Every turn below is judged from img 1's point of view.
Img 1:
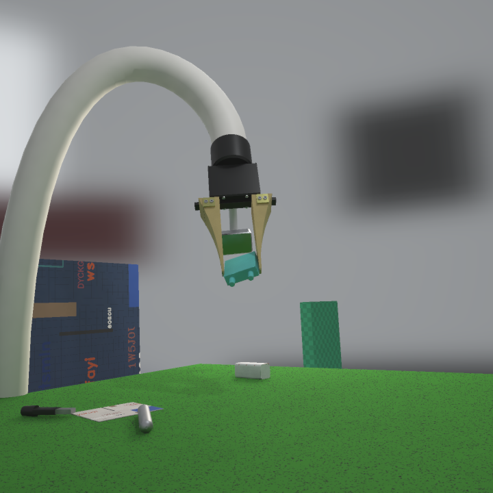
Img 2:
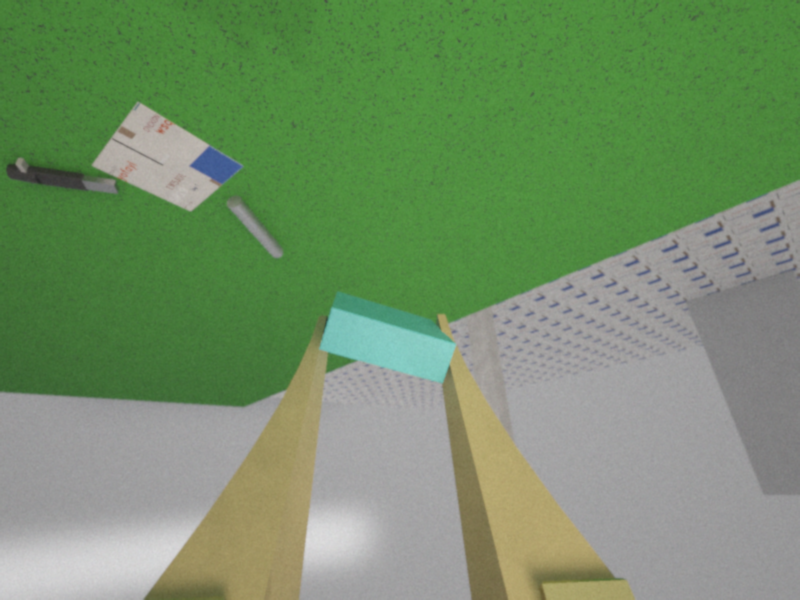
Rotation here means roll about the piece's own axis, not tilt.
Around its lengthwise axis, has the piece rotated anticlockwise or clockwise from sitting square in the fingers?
Anticlockwise
